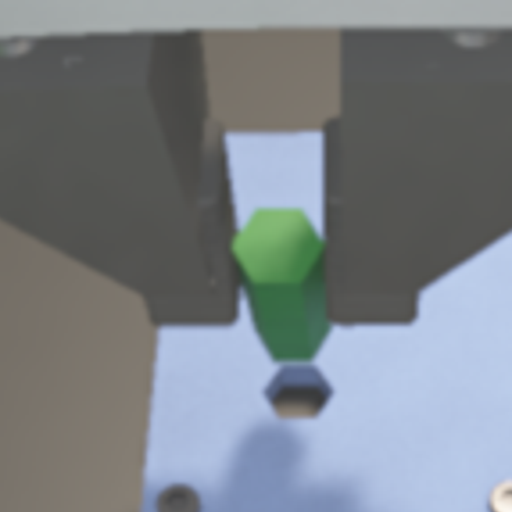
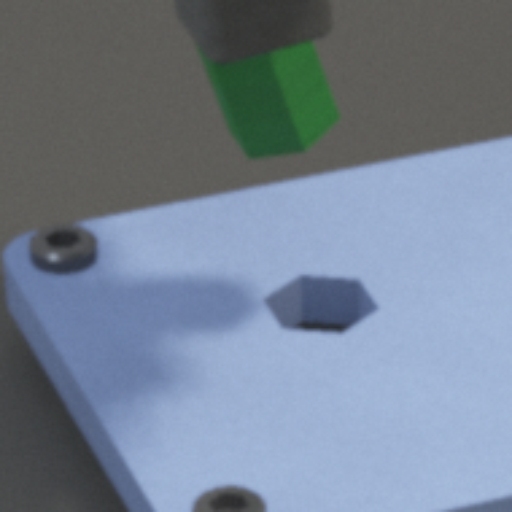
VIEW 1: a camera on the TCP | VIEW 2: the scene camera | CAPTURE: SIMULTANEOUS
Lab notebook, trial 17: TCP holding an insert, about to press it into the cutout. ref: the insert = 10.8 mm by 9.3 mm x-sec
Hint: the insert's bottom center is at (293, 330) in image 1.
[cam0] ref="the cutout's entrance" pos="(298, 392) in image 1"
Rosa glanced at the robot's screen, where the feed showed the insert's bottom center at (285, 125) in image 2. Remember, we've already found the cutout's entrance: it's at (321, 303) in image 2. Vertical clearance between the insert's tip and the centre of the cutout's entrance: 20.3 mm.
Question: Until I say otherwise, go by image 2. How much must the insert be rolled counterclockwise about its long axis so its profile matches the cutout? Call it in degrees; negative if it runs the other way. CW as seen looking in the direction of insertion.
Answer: 0
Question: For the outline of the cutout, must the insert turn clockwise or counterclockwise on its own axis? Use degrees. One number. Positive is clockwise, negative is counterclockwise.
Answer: 0
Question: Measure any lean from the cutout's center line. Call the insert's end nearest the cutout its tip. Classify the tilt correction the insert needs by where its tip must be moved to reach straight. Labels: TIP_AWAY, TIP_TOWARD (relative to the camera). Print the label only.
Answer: TIP_TOWARD
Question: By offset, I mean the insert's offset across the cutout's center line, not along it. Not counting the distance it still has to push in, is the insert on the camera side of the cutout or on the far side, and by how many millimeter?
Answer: On the camera side, 1.1 mm.
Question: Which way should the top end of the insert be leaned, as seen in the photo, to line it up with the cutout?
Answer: Right
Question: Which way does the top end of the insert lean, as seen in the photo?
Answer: Left
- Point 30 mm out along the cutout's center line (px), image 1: (289, 269)
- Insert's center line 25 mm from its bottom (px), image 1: (280, 258)
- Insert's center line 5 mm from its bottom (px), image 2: (268, 82)
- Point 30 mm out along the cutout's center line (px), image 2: (311, 26)
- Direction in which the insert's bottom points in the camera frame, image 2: [0.19, 0.72, 0.67]
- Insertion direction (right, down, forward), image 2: [-0.06, 0.80, 0.59]
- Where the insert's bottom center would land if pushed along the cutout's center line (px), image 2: (292, 310)
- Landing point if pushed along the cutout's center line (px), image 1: (299, 408)
